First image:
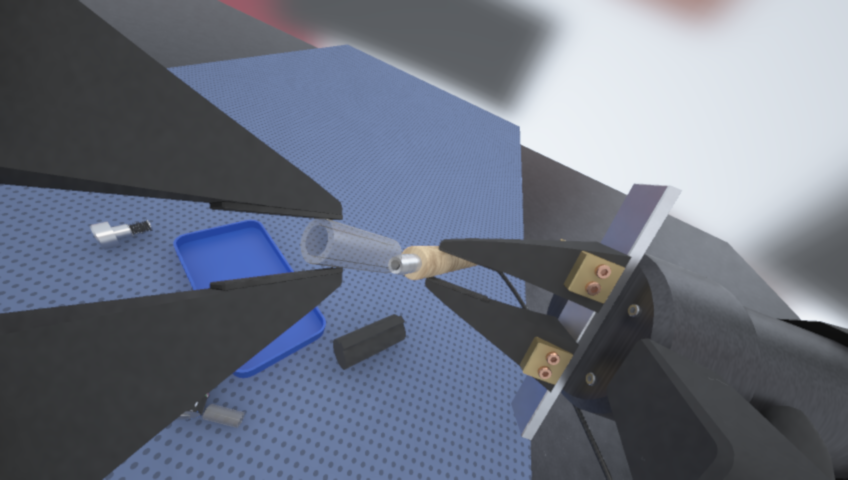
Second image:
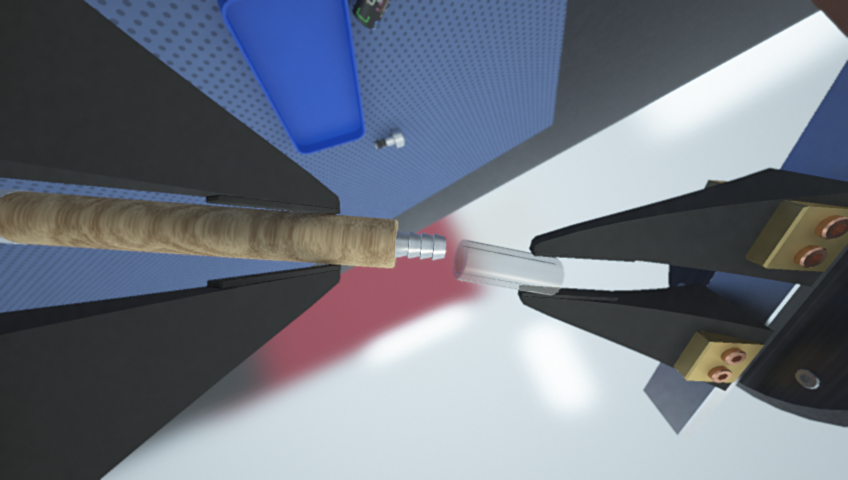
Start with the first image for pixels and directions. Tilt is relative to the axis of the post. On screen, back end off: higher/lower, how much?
Higher, 9°

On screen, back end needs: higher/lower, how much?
Lower, 9°

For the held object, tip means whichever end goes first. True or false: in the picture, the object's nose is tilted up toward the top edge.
False

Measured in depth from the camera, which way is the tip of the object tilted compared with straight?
Toward the camera

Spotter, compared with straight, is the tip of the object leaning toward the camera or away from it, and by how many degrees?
Toward the camera, 3°

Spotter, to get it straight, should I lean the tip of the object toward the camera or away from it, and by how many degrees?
Away from the camera, 3°

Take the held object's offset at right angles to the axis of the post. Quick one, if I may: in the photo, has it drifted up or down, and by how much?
Up, 3.5 mm

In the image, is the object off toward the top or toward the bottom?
Top

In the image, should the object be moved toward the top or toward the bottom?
Bottom
